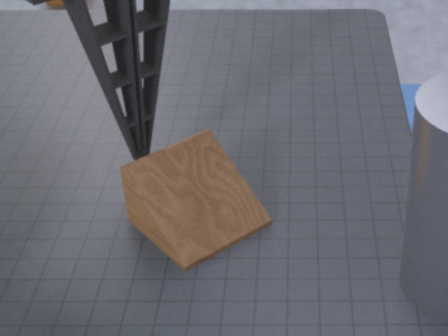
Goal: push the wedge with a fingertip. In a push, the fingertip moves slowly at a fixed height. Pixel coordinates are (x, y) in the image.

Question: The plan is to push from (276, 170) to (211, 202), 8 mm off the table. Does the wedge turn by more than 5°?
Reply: Yes
